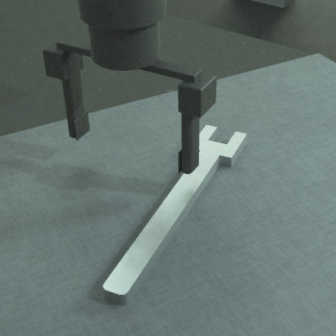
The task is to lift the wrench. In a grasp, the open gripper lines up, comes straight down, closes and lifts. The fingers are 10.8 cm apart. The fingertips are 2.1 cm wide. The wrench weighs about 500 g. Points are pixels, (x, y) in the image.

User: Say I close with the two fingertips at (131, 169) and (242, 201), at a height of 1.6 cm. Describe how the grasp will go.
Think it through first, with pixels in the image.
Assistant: Way in: clear.
Between the pads: nothing. They close 0.4 cm short of it.
Answer: The fingers miss it, and close on air.
